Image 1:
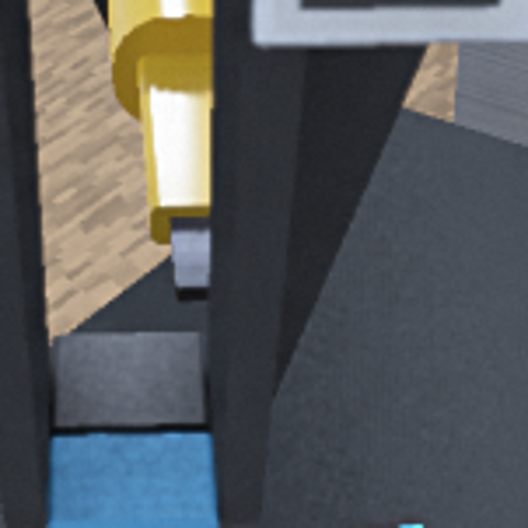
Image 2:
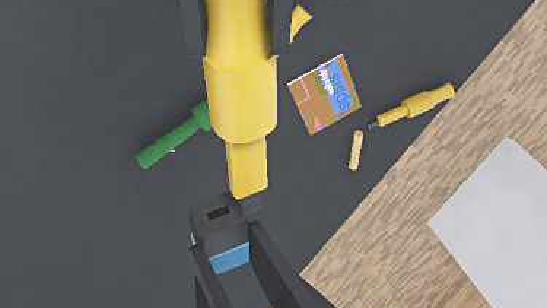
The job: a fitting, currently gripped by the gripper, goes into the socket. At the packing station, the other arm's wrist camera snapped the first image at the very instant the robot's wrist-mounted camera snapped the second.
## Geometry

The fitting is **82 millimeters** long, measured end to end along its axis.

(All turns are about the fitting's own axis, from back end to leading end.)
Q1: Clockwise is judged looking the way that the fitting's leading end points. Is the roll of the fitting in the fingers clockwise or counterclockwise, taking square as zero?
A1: Counterclockwise
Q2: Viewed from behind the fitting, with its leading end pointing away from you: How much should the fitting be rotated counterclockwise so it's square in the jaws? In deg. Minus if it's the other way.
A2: -22
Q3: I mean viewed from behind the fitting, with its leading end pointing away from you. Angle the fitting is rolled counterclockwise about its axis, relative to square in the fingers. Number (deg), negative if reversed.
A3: 22
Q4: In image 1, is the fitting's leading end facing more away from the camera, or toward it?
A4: Toward
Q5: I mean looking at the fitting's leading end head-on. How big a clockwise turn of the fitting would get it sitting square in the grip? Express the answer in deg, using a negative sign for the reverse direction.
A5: -22
